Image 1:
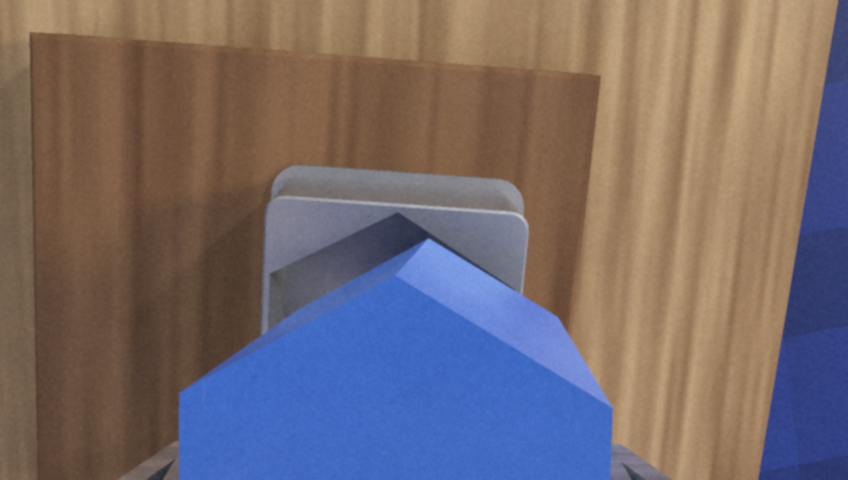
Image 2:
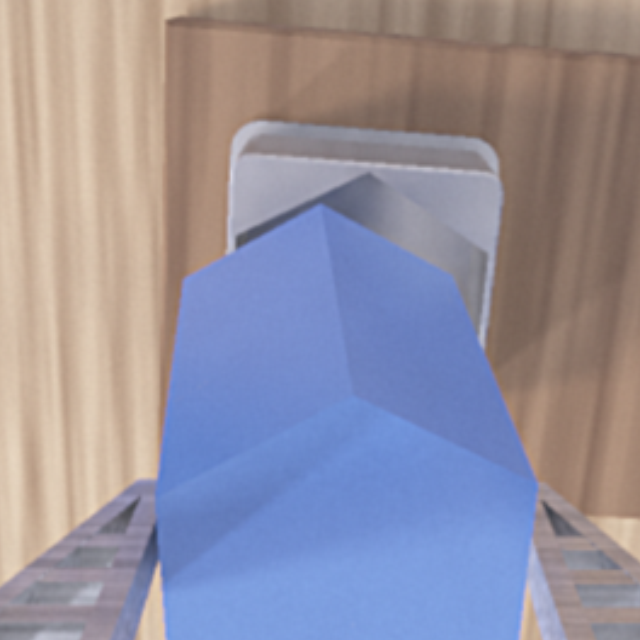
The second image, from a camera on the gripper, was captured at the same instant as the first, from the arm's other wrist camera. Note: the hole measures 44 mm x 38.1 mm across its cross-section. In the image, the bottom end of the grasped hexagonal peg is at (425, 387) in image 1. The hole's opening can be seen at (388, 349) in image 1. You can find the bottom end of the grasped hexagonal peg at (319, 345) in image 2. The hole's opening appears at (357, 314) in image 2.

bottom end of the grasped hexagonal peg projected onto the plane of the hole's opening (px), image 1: (423, 350)
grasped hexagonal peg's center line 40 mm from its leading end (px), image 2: (341, 519)

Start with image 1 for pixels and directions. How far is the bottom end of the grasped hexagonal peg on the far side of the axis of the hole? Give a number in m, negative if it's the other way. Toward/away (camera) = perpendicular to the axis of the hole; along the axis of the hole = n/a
+0.0003
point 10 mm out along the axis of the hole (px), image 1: (387, 372)

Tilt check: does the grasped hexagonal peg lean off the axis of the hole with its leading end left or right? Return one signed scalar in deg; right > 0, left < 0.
+5

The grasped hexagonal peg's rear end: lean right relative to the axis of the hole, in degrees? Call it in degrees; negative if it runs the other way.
-5
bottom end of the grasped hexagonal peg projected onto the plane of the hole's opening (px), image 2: (322, 312)

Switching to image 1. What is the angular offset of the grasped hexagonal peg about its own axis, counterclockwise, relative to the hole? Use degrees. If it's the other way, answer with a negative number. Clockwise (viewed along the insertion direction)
+3

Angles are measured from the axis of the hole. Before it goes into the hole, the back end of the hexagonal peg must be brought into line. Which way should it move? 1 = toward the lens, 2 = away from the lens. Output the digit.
2
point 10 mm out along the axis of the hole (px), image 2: (358, 335)
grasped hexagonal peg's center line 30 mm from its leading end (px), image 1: (408, 452)
